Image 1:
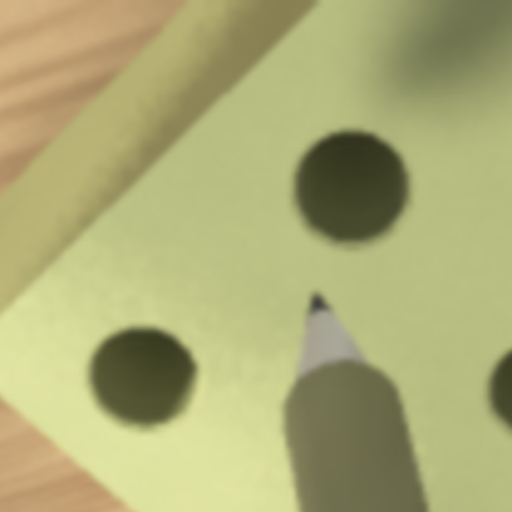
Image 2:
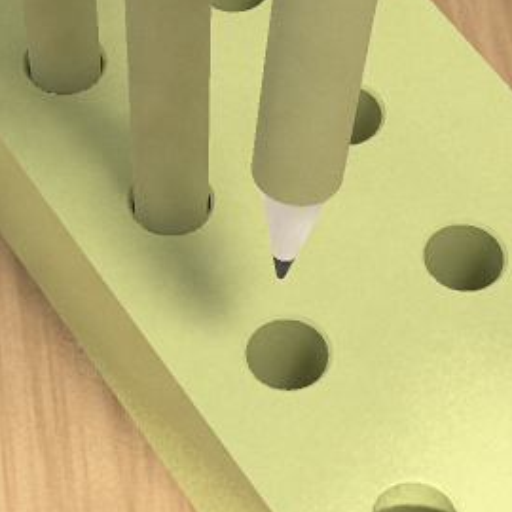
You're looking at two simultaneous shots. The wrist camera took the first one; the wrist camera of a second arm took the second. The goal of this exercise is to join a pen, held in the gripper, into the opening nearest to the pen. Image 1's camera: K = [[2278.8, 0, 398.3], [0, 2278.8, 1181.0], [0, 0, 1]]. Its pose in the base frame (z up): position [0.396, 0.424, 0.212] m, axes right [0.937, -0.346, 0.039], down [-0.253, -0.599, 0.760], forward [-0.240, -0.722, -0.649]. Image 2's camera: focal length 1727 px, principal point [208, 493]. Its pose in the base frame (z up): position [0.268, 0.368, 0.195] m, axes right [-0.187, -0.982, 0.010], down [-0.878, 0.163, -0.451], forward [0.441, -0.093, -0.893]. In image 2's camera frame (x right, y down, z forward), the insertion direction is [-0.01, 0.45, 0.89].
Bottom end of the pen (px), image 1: [316, 298]
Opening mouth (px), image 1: [352, 189]
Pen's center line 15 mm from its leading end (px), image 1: [341, 409]
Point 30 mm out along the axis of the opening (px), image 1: [362, 381]
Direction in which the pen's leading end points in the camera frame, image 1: [-0.14, -0.78, 0.61]
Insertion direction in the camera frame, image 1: [-0.04, -0.76, 0.65]
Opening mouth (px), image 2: [287, 352]
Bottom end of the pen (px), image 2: [280, 275]
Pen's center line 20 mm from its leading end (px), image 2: [302, 139]
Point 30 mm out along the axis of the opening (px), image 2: [302, 193]
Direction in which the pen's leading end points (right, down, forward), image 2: [-0.07, 0.53, 0.84]
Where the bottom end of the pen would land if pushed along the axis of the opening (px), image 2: [272, 374]
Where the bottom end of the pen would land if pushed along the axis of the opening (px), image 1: [312, 176]

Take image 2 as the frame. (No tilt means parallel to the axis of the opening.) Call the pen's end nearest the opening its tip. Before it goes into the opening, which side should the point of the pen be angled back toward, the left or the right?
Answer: It should be angled back toward the right.

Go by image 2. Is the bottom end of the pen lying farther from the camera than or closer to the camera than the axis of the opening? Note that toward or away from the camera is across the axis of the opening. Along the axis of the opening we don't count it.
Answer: Closer

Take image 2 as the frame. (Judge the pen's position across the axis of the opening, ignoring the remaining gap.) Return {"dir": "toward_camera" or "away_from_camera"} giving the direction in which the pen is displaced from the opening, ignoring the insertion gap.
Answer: {"dir": "toward_camera"}

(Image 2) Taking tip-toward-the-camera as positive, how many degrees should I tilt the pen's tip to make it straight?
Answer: -6 degrees

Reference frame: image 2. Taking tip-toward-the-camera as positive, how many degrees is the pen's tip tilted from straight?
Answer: 6 degrees

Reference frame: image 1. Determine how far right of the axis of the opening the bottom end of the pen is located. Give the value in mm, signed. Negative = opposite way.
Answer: -3.2

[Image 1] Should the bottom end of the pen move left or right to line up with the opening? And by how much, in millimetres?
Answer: 3.2 mm right

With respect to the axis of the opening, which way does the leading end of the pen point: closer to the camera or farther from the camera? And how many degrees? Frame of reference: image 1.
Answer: 2° closer

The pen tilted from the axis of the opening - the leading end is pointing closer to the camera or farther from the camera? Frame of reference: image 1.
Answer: Closer
